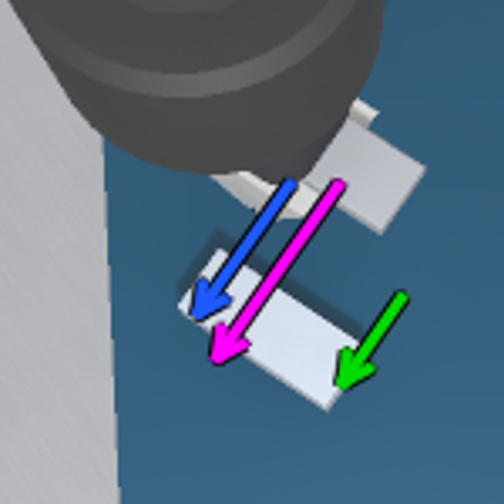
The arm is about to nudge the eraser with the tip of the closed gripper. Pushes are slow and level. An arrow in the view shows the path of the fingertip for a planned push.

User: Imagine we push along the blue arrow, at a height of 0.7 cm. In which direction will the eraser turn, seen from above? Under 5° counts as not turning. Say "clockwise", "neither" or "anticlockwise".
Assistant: anticlockwise
